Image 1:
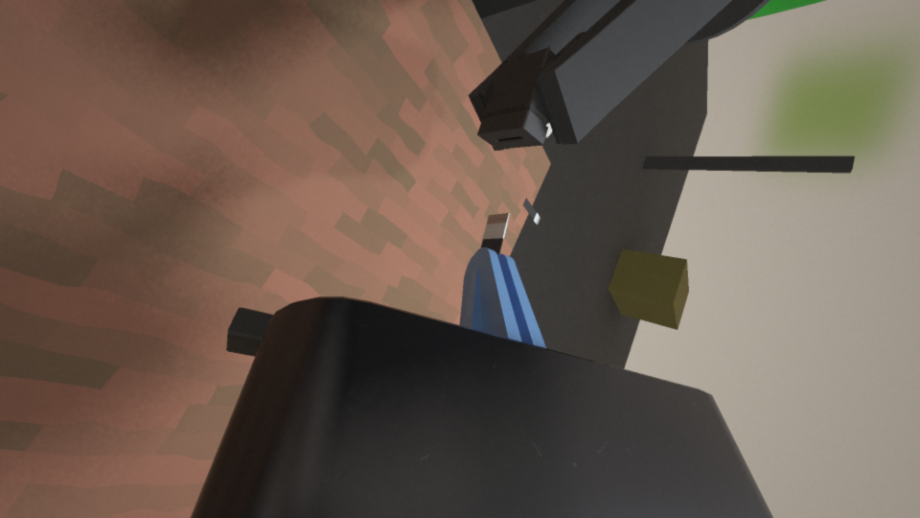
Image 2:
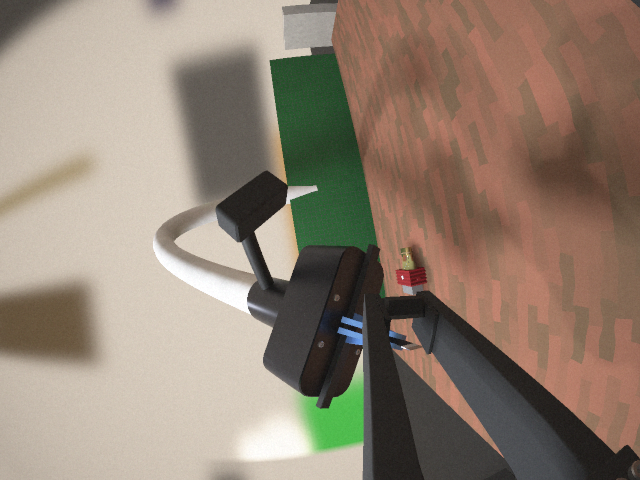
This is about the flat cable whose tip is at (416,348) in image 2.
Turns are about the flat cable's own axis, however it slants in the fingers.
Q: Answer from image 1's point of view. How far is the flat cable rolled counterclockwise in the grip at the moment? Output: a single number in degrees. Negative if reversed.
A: -24
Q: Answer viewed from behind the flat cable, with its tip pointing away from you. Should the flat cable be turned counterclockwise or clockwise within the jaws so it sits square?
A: Counterclockwise
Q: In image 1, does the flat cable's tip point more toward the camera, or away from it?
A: Away
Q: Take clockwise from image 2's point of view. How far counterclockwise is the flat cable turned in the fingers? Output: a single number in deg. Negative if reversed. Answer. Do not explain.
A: 24
